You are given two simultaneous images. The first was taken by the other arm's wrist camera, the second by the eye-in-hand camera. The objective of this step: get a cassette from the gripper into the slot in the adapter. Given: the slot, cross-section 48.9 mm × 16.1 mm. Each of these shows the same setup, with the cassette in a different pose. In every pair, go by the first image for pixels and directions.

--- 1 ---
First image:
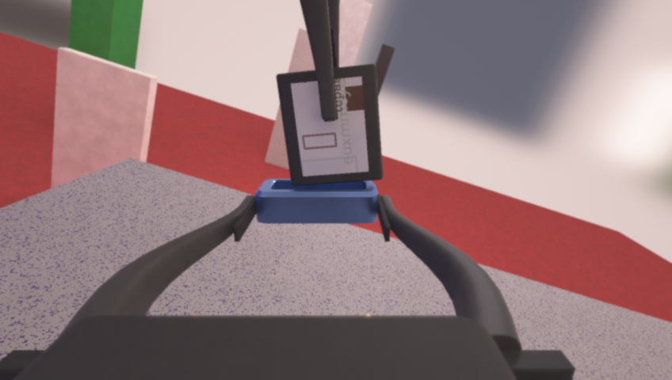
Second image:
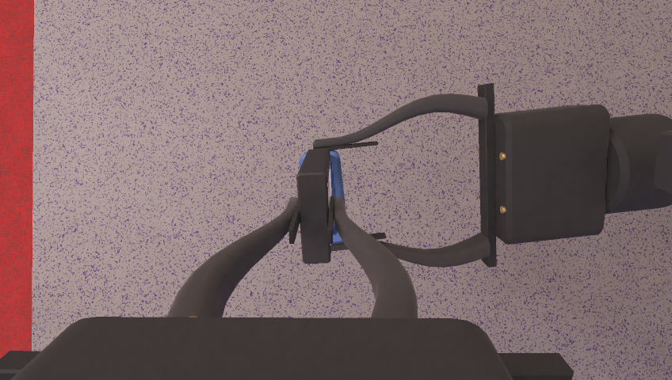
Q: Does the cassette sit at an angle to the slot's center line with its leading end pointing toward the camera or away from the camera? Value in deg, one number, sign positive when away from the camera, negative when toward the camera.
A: -2
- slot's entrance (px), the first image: (319, 184)
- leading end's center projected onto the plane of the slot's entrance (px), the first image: (337, 184)
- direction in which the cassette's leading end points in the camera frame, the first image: [0.10, 0.96, 0.28]

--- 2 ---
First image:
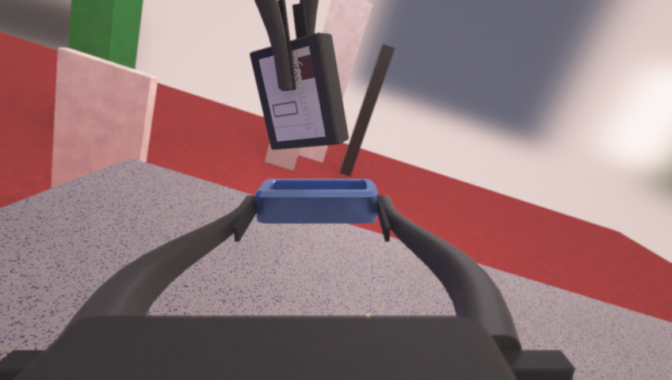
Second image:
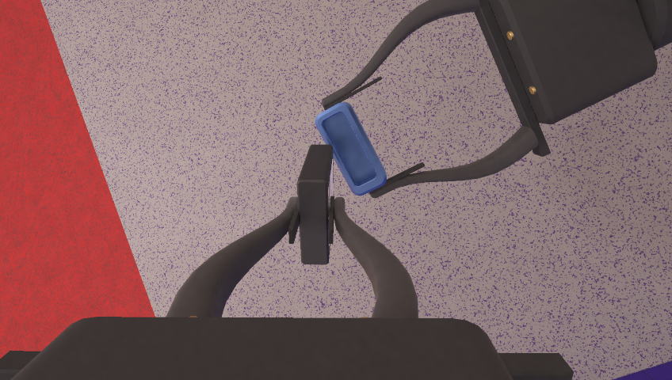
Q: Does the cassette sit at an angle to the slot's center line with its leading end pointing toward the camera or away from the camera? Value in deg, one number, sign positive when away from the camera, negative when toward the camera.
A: -3
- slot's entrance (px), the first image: (319, 184)
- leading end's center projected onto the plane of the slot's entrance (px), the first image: (309, 172)
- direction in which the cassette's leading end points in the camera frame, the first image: [0.17, 0.95, 0.26]

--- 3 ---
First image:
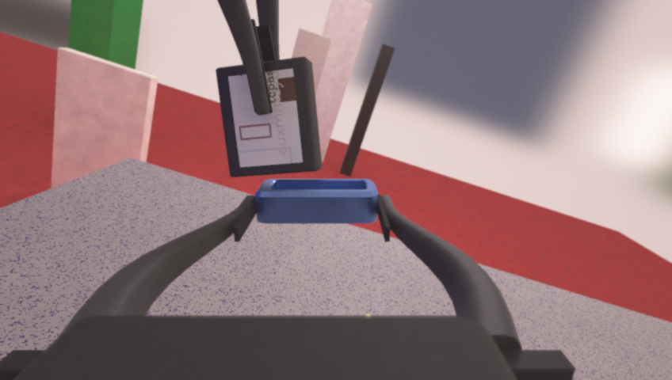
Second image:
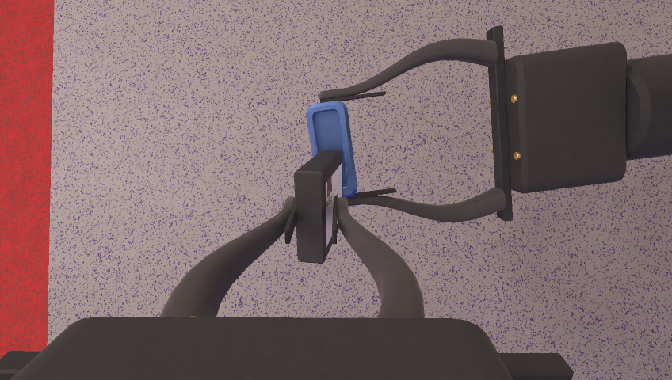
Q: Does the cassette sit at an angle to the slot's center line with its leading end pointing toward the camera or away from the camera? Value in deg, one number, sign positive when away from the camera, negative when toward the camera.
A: -10
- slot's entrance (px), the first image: (319, 184)
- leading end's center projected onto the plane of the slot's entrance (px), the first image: (277, 183)
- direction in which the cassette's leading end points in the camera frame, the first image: [0.09, 0.99, 0.14]

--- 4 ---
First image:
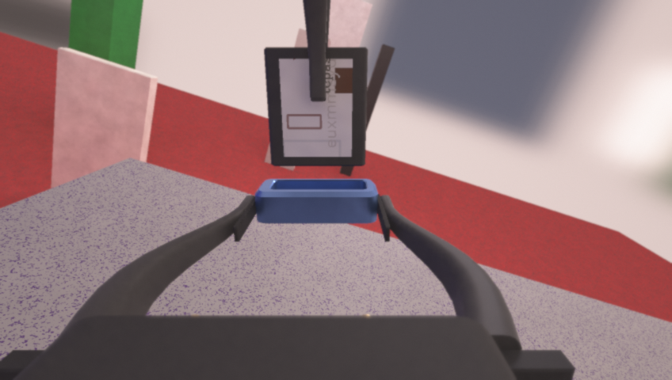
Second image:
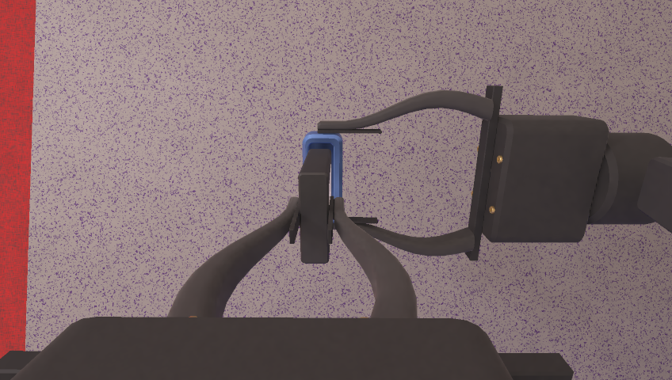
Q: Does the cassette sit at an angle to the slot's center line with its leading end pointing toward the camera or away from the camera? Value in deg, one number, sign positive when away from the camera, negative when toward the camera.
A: 0
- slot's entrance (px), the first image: (319, 184)
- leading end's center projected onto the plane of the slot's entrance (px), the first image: (319, 184)
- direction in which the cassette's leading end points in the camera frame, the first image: [0.00, 0.95, 0.30]

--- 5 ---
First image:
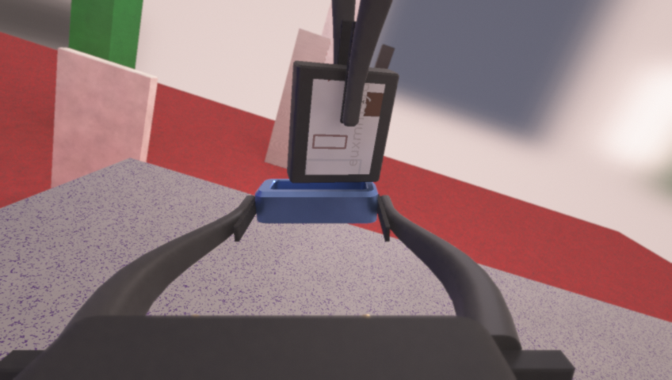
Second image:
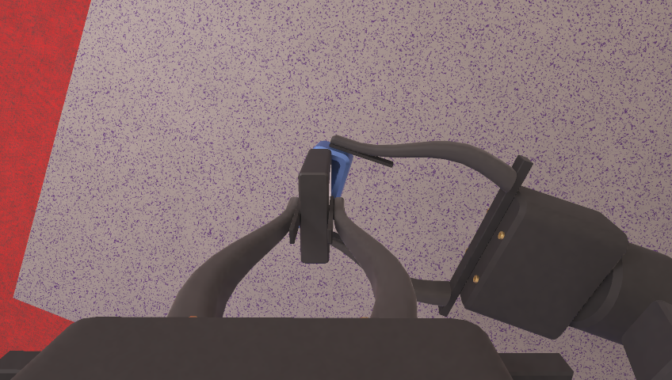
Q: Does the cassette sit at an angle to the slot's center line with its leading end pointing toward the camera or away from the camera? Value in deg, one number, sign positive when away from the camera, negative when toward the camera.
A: 9
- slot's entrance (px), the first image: (319, 184)
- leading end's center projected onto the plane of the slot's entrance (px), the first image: (333, 184)
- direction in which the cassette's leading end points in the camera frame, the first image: [-0.12, 0.89, 0.44]

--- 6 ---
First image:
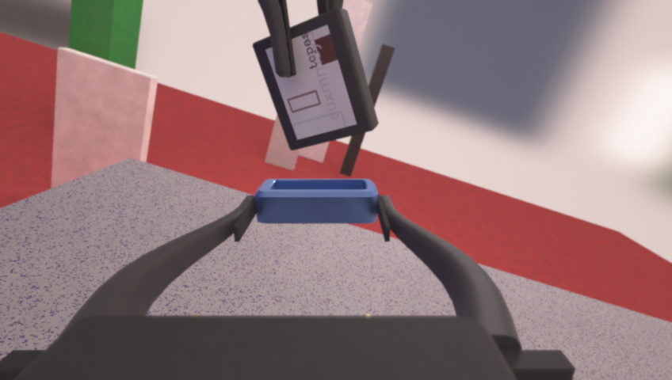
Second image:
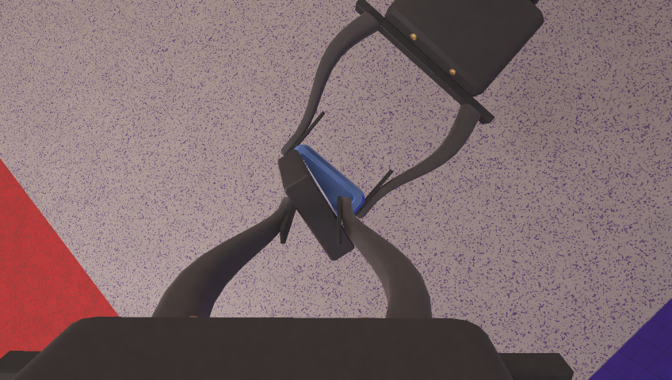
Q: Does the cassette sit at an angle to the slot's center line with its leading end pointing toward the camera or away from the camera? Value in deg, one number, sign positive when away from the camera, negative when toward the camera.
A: -1
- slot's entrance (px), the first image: (319, 184)
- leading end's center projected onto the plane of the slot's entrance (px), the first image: (333, 182)
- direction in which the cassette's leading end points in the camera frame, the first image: [0.30, 0.91, 0.28]
